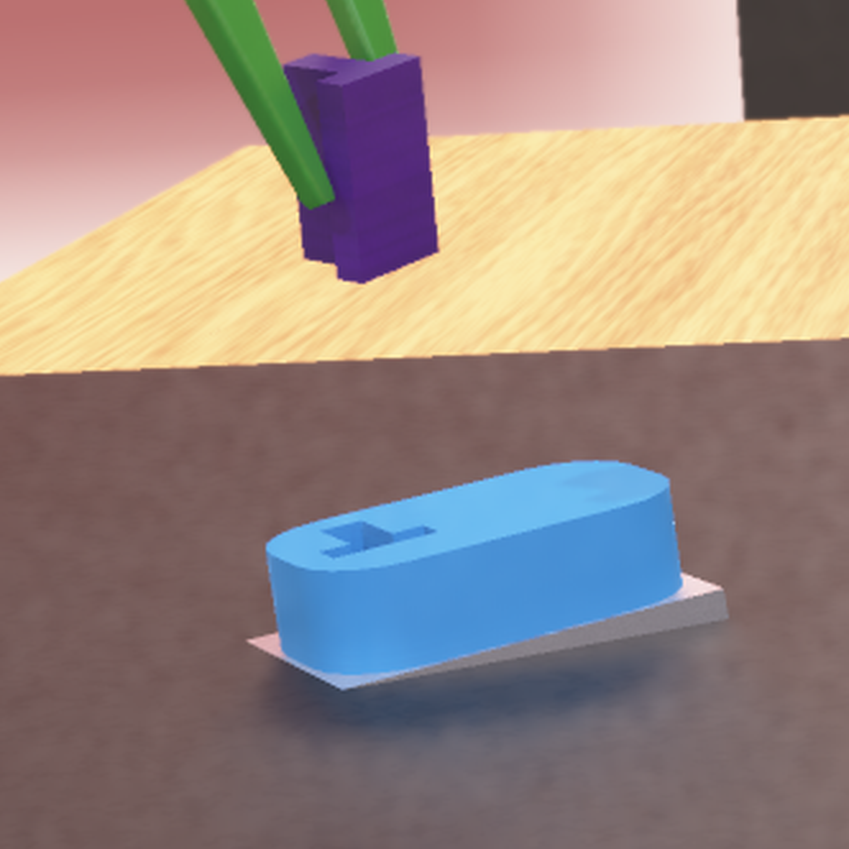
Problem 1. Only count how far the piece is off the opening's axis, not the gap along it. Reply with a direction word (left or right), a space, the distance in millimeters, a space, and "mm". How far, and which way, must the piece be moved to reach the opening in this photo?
left 5 mm

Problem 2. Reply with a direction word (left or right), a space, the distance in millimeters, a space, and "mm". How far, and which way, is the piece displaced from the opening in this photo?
right 5 mm

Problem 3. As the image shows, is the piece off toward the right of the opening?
Yes

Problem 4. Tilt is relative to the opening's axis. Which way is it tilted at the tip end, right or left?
left

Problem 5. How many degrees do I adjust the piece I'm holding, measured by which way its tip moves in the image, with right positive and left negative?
2°

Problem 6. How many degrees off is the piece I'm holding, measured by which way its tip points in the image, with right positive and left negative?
-2°

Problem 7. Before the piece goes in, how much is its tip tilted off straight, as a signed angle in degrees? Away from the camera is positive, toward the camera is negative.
+7°

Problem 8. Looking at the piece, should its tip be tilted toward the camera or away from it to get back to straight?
toward

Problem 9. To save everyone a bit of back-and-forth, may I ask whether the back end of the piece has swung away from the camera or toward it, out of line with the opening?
Toward
